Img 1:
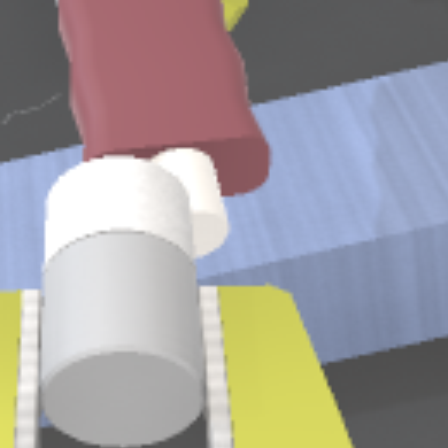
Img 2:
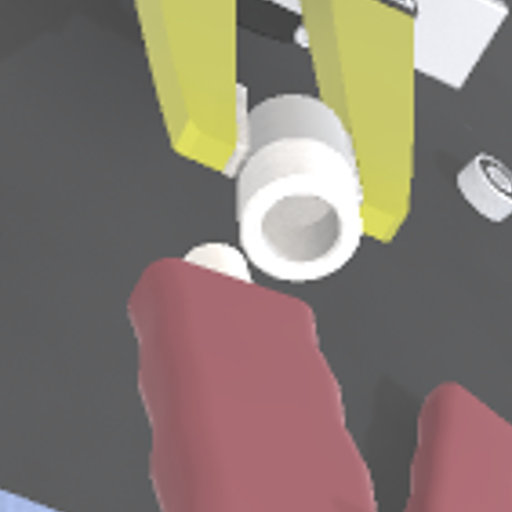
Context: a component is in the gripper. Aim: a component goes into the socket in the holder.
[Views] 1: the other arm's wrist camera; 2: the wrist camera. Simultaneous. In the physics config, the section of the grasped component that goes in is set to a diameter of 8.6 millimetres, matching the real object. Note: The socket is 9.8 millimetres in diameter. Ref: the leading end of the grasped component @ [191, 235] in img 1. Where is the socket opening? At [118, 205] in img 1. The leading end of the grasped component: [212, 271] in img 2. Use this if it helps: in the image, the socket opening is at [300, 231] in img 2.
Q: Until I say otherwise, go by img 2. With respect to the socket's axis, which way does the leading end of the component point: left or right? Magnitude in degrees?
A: left, 8°

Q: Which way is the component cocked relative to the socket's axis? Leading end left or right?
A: left

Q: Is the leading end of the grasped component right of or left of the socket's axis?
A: left

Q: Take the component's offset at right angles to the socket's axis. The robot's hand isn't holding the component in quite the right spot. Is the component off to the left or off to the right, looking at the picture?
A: It's off to the left.

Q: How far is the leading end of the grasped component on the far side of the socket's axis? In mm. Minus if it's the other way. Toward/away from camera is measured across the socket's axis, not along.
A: +3

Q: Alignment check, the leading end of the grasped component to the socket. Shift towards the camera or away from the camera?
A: towards
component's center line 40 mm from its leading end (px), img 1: [138, 3]
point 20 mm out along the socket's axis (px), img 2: [310, 324]
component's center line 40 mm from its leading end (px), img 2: [266, 490]
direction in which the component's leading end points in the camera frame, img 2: [-0.16, -0.52, 0.84]
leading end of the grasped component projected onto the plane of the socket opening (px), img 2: [212, 258]
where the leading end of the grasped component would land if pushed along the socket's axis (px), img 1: [193, 256]

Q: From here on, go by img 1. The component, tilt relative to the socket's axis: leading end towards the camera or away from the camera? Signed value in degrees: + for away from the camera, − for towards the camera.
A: +4

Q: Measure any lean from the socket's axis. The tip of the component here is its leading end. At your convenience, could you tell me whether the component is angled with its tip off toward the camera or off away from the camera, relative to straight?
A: Away
